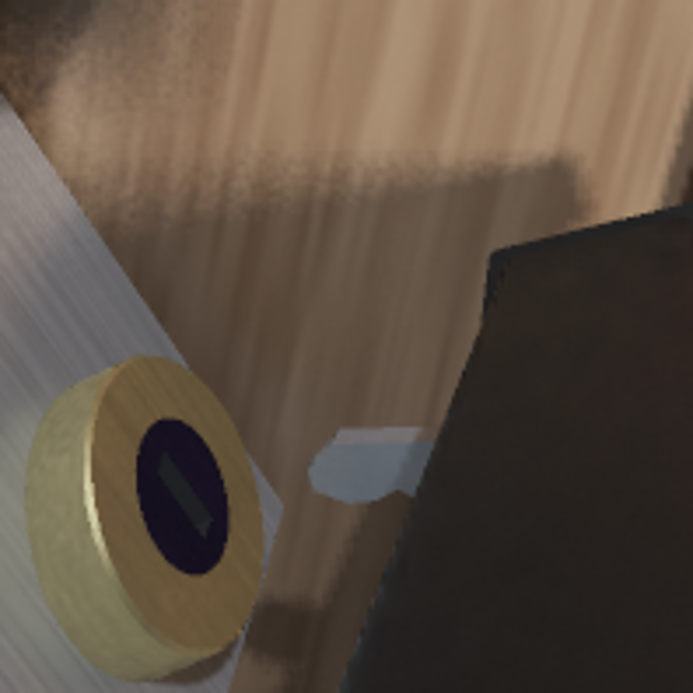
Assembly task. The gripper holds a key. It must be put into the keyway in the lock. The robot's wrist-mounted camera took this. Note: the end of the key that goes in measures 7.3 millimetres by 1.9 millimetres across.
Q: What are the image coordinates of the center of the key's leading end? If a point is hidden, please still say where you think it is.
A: (314,472)
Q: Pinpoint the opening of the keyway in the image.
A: (184,494)
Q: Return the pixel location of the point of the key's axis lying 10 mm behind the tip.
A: (421,470)
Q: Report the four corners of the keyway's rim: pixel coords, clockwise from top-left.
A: (164,449), (212,518), (204,539), (154,470)
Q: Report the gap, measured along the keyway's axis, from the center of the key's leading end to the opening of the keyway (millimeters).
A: 11.1 mm
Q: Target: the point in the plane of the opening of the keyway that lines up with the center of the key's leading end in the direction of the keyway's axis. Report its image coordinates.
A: (206,522)
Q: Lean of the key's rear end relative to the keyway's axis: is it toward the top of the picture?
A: no
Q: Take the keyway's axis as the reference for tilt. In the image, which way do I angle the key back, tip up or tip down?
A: Tip down
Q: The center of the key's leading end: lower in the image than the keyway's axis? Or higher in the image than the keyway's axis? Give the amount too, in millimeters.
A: lower, 2.9 mm
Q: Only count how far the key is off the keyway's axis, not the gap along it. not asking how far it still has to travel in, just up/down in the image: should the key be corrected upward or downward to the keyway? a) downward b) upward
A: b
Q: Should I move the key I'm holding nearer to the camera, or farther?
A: I should move it nearer.
